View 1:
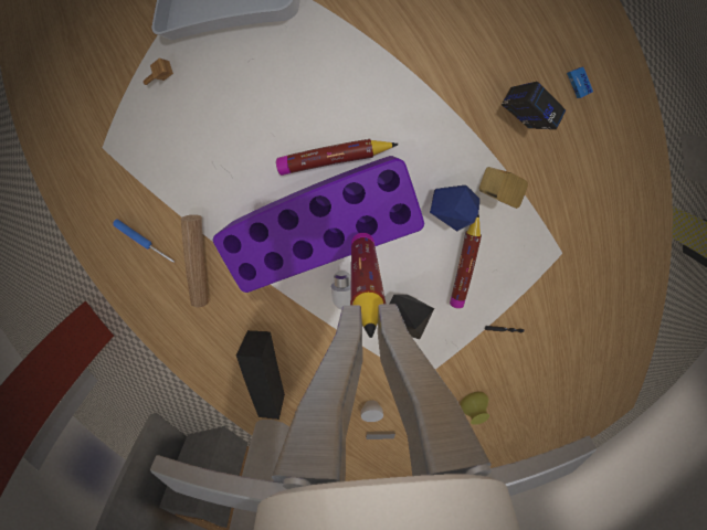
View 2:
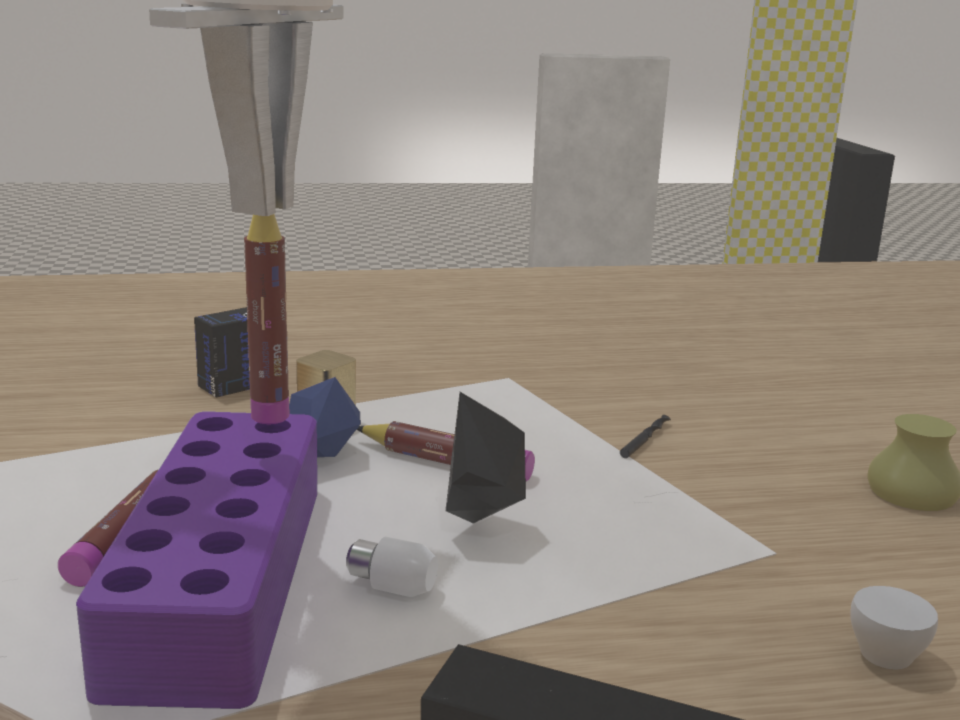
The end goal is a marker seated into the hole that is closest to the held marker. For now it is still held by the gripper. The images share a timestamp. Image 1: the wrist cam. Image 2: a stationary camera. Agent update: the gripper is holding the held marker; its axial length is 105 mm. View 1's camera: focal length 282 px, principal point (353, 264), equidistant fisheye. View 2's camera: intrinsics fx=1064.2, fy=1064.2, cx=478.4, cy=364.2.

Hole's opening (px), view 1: (366, 226)
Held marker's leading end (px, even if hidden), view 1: (362, 243)
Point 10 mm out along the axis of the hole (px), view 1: (367, 230)
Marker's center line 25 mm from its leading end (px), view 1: (364, 256)
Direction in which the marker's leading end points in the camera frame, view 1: [0.00, -0.43, 0.90]
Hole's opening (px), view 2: (262, 450)
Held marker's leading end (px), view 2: (270, 417)
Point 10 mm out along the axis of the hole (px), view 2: (261, 430)
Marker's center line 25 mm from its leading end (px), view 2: (268, 365)
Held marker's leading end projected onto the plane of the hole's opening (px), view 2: (271, 456)
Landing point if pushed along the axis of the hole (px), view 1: (362, 234)
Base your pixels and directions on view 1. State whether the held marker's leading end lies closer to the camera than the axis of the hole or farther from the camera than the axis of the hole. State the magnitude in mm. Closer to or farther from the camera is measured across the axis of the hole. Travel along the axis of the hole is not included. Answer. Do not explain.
7 mm farther
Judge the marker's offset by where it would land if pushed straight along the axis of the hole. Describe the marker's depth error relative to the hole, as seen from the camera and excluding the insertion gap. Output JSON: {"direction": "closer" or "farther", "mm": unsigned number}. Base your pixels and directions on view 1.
{"direction": "farther", "mm": 7}
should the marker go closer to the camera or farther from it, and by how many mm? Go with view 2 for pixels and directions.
farther from the camera, 7 mm
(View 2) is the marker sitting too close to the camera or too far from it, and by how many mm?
too close to the camera, 7 mm
